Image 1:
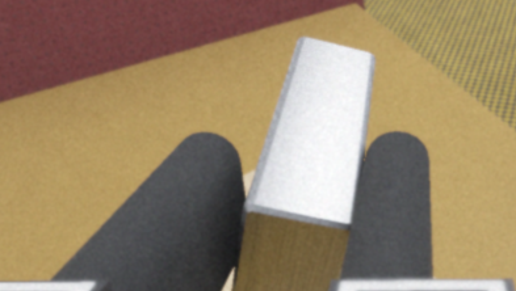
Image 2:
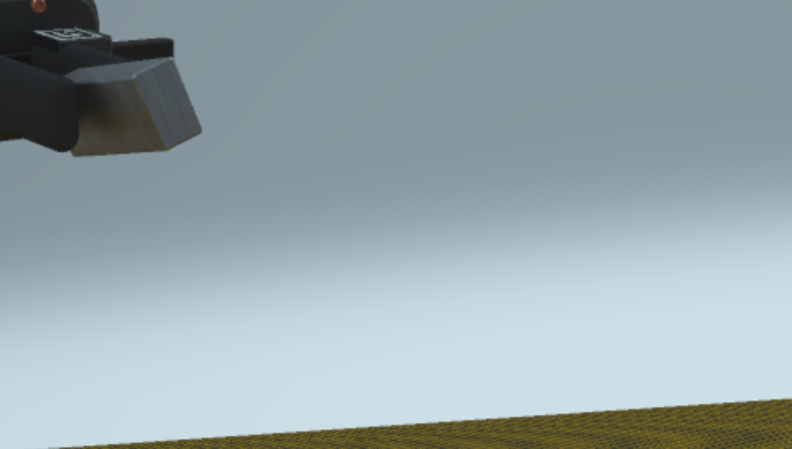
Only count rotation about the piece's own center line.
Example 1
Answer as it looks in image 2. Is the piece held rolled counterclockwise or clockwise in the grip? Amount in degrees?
counterclockwise, 16 deg
